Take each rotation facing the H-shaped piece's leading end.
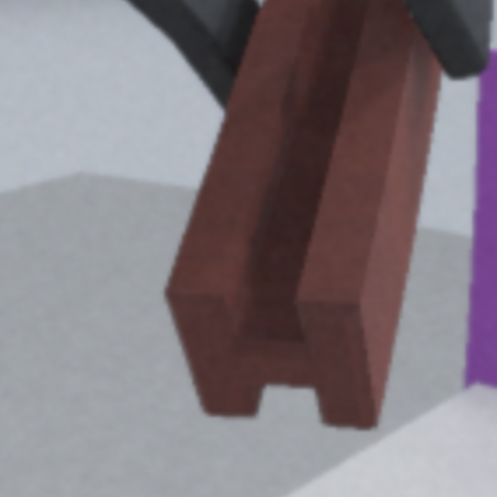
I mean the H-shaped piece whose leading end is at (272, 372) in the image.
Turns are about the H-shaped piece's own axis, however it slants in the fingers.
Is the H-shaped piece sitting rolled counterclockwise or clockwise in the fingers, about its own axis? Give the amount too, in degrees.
clockwise, 20°
